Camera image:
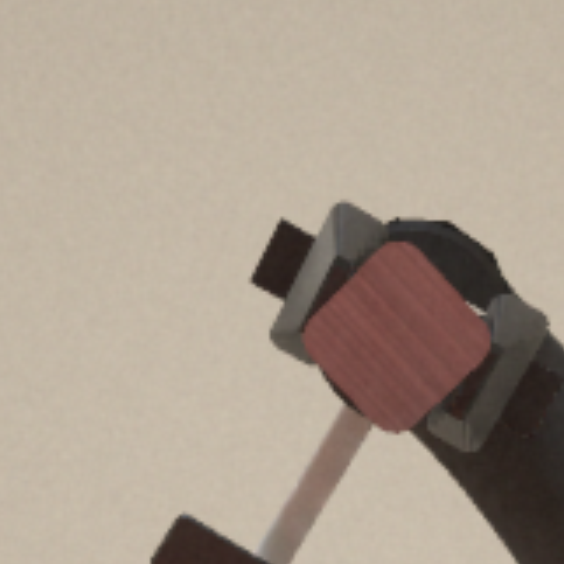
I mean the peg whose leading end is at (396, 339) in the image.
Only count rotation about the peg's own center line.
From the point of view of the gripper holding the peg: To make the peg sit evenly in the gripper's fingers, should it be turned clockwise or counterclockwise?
clockwise
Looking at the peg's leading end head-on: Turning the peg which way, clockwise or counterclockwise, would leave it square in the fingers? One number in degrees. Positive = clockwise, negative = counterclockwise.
-18
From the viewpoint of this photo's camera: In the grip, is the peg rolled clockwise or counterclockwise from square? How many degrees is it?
clockwise, 18 degrees
